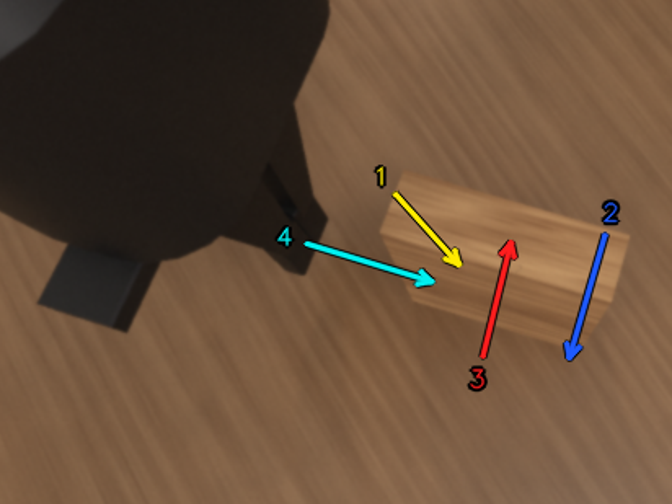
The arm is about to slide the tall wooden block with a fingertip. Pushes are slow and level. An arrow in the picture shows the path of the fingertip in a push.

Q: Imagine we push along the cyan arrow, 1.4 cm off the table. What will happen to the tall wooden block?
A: It slides along with almost no turn.
